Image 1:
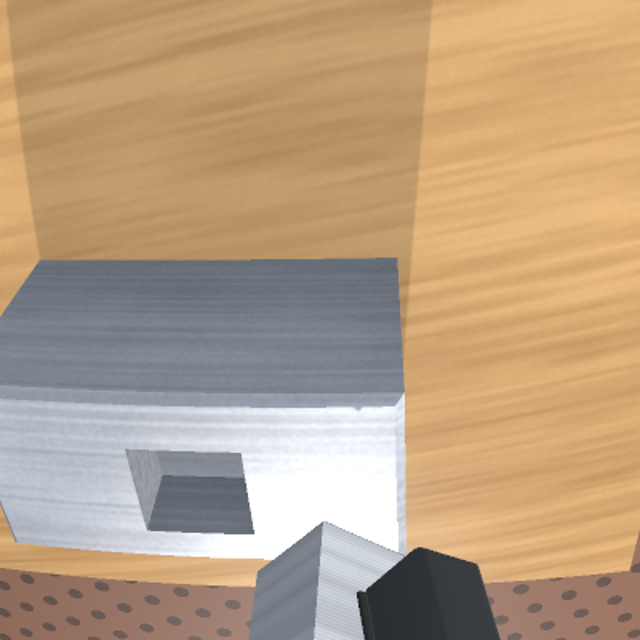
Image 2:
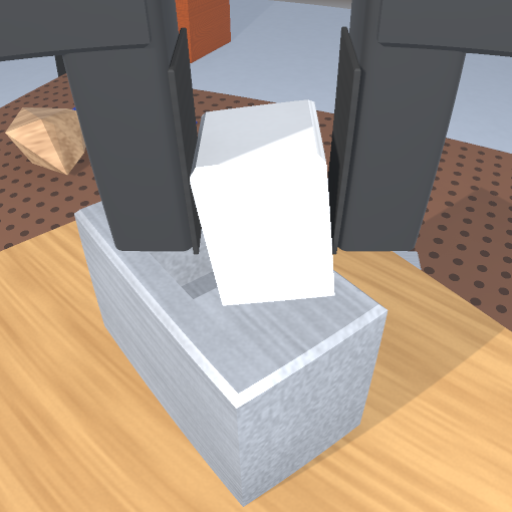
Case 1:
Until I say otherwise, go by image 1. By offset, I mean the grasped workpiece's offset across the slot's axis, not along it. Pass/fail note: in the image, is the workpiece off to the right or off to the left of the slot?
Off to the right

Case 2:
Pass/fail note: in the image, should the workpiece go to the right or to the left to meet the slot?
To the left

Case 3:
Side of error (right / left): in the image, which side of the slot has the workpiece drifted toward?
Right

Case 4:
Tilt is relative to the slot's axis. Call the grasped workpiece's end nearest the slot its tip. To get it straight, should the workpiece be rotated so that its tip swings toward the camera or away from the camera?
Away from the camera

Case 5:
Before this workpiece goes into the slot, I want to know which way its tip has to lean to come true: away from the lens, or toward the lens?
Away from the lens

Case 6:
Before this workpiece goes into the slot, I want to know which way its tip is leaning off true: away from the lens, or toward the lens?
Toward the lens
